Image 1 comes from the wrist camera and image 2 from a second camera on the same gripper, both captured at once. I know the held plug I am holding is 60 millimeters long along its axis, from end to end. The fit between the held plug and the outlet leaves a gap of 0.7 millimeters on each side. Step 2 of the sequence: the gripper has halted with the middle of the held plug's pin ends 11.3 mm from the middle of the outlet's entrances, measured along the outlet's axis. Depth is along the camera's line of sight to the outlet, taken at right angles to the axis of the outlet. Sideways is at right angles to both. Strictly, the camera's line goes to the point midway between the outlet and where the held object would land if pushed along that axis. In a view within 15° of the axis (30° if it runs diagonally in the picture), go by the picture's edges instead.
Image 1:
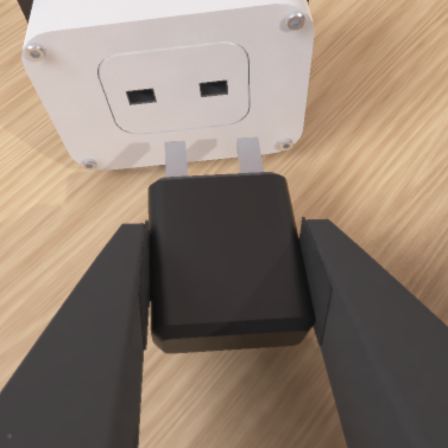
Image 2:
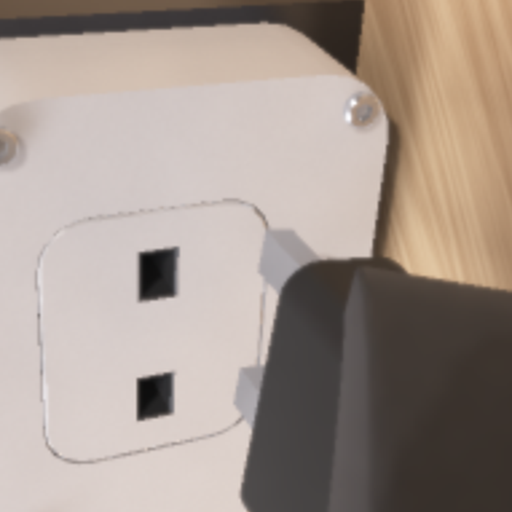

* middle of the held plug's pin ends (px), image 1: (211, 142)
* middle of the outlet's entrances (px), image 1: (177, 92)
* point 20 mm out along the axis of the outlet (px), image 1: (179, 144)
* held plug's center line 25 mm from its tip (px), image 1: (219, 213)
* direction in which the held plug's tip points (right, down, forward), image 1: [-0.06, -0.83, 0.55]
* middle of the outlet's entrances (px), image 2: (156, 337)
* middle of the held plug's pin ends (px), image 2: (259, 317)
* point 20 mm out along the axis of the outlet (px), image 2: (204, 417)
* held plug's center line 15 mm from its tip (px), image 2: (307, 375)
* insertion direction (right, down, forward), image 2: [-0.42, -0.53, 0.74]
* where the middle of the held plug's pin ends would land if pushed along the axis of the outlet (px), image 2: (230, 277)
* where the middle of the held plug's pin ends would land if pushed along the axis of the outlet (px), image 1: (208, 114)

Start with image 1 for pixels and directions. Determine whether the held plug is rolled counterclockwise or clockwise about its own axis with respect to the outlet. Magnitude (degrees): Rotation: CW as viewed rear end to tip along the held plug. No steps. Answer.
7° clockwise

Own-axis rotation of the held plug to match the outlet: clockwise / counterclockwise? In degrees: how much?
7° counterclockwise

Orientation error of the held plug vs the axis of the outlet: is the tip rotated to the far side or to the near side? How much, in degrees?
1° to the near side

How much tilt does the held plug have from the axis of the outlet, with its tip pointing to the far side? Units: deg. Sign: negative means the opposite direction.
-1

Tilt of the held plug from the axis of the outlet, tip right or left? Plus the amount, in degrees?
1° left

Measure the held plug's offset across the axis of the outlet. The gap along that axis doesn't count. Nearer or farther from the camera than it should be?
farther

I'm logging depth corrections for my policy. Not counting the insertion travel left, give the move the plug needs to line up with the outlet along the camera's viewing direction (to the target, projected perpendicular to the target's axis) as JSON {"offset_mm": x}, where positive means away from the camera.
{"offset_mm": -10.7}

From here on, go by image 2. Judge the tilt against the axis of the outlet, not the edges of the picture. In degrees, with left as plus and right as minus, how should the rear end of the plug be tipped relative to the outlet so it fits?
+2°

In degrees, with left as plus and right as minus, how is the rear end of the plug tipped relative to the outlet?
-2°
